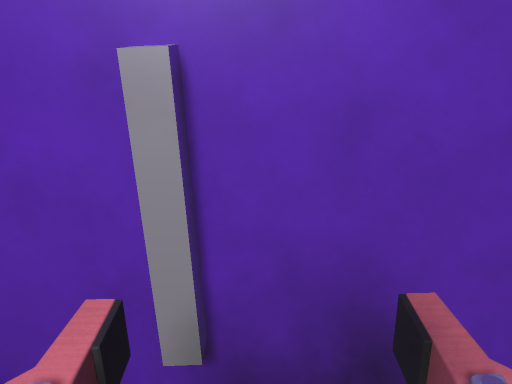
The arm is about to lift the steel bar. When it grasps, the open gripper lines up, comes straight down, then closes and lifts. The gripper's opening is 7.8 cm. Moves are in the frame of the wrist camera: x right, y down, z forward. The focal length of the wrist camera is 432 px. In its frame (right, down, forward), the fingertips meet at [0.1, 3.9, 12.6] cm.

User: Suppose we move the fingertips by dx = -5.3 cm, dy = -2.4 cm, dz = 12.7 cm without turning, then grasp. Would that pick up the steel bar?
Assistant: Yes.

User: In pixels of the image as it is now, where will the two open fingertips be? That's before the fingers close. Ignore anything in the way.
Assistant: [101, 219] and [234, 216]

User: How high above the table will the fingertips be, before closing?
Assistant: 2.5 cm

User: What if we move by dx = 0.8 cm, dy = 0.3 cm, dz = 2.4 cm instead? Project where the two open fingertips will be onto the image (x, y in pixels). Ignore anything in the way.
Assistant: [171, 314] and [396, 310]

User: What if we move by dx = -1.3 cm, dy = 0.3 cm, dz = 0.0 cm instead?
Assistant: [82, 337] and [350, 332]

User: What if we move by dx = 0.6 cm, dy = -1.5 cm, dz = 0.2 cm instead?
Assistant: [149, 275] and [413, 270]

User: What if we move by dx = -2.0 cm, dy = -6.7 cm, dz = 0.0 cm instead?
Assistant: [59, 98] and [327, 92]

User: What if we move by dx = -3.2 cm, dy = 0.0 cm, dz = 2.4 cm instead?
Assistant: [56, 305] and [280, 301]

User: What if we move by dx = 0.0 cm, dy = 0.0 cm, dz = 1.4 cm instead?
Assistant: [140, 313] and [380, 309]
